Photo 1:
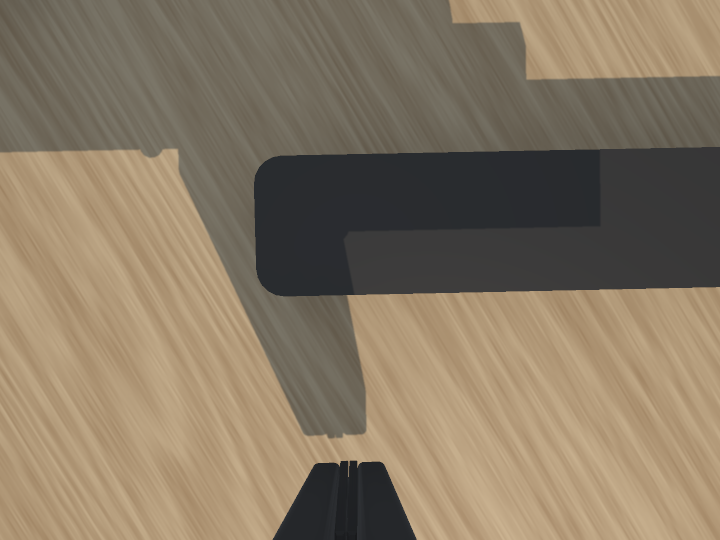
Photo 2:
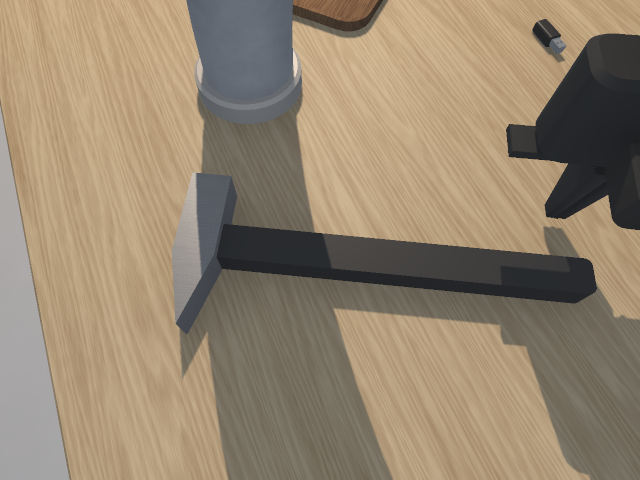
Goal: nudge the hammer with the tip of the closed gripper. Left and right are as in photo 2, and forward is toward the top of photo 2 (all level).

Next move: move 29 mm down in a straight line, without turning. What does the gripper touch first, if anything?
The table
